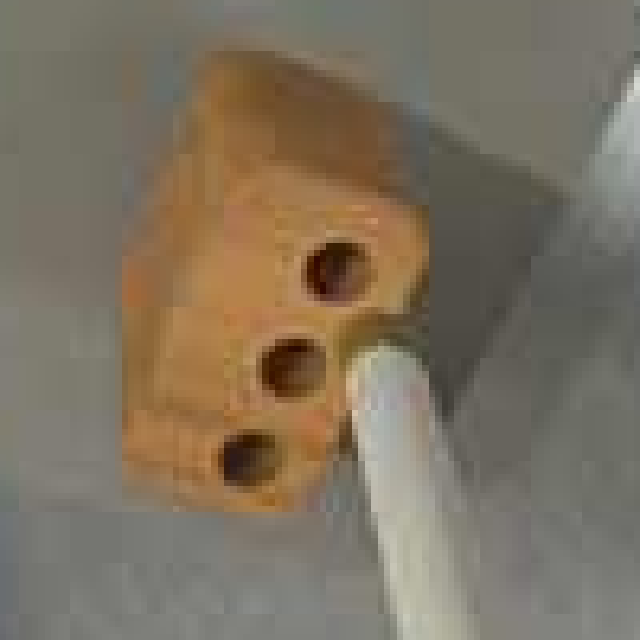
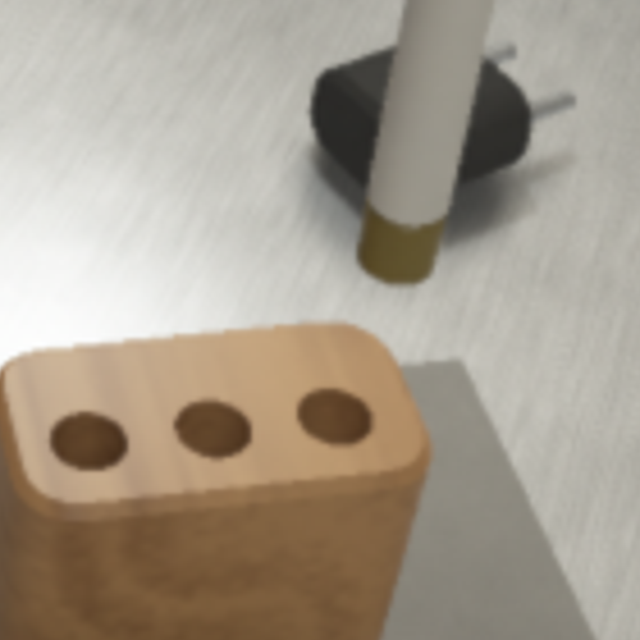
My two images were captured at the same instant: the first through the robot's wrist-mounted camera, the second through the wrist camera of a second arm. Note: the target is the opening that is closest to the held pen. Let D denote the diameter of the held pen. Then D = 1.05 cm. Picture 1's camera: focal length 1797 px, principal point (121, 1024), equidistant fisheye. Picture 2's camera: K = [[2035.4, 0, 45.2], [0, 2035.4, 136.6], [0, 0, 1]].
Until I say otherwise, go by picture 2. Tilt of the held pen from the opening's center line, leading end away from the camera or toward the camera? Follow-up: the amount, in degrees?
Toward, 1 degree
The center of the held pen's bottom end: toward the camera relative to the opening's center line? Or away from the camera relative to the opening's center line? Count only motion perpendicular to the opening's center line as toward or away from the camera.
Away
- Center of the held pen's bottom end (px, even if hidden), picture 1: (373, 339)
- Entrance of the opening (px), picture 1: (339, 273)
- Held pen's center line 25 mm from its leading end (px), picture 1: (398, 436)
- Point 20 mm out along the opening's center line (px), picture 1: (359, 336)
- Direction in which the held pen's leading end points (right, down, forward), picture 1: [-0.01, -0.77, 0.64]
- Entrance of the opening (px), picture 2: (334, 416)
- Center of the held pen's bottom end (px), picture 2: (394, 264)
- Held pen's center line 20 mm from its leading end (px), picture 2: (419, 146)
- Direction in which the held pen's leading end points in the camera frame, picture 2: [-0.05, 0.79, 0.62]
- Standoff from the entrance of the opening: 28.1 mm
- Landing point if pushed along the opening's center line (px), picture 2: (358, 410)
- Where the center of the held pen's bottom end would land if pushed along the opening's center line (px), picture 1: (344, 250)
